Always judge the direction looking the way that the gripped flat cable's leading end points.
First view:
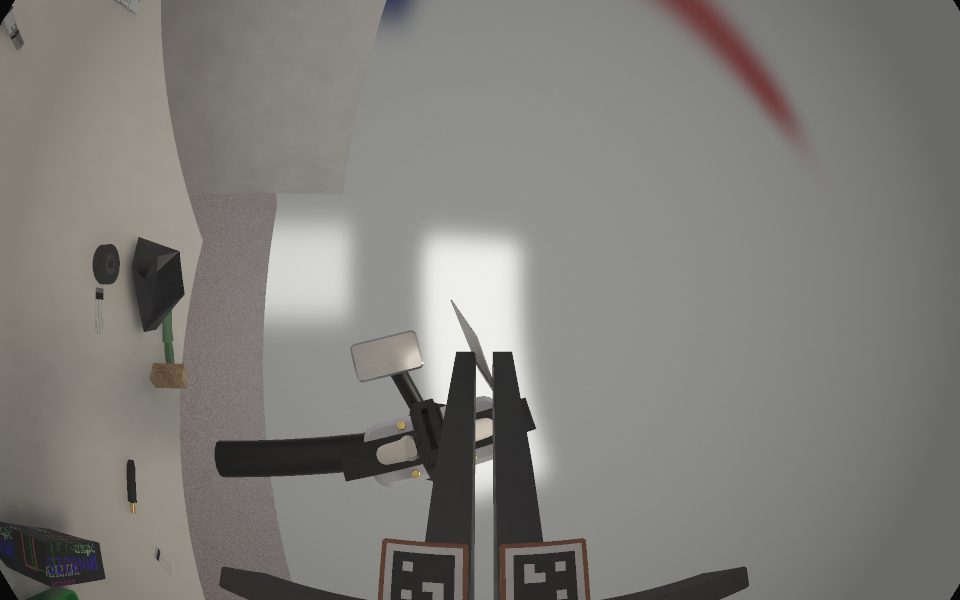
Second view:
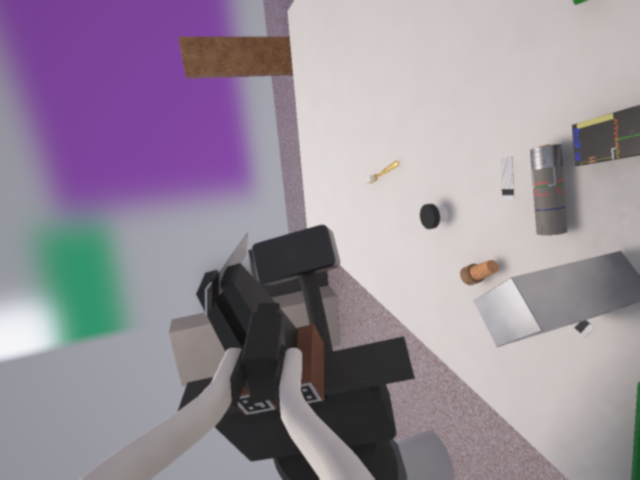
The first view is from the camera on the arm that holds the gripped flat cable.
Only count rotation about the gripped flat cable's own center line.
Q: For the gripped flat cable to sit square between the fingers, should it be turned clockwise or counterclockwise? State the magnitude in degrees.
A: 30 degrees clockwise
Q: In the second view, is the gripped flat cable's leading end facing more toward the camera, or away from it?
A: toward
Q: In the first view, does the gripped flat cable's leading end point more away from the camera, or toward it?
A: away
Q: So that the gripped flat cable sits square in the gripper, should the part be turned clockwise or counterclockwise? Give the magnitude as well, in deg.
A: 30 degrees clockwise
